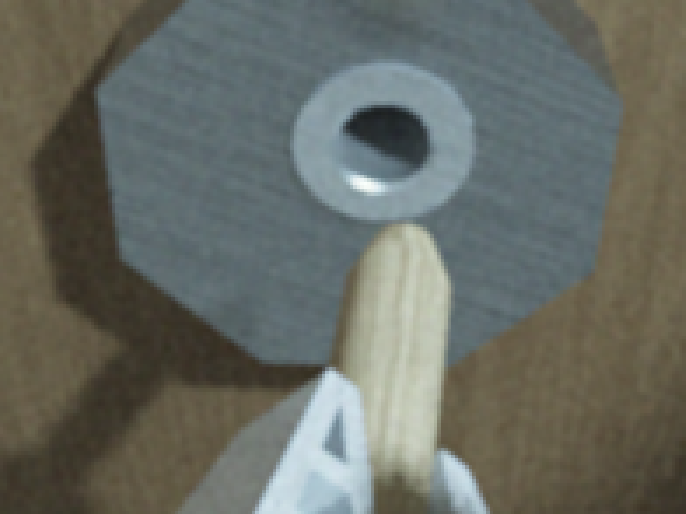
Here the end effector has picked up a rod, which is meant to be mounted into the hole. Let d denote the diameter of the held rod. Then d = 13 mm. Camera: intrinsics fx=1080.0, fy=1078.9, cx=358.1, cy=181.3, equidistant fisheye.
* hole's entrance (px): [383, 148]
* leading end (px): [404, 245]
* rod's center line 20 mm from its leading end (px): [386, 365]
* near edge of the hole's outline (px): [383, 107]
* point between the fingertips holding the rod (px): [355, 450]
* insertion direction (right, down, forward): [0.03, -0.58, 0.81]
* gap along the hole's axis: 29 mm
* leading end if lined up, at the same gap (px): [380, 273]
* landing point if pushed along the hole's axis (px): [403, 122]
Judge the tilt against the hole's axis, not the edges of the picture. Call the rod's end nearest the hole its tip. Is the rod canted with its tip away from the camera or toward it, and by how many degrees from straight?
Tip toward the camera, 5°
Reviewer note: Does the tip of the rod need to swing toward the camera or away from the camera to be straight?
The tip needs to swing 5° away from the camera.
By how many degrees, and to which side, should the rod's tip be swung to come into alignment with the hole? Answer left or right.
6 degrees, left
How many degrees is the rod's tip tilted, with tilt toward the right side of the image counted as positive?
6°
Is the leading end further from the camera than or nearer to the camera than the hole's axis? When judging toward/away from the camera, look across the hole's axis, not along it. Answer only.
nearer
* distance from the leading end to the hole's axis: 5 mm
